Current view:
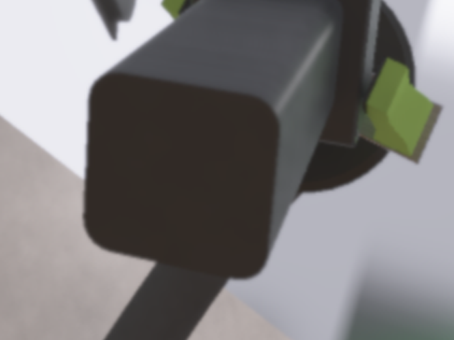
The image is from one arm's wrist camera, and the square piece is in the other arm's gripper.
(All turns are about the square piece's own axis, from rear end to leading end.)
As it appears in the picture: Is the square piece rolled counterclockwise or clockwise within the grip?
counterclockwise
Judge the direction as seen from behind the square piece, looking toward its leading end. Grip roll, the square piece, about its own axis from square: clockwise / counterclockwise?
clockwise
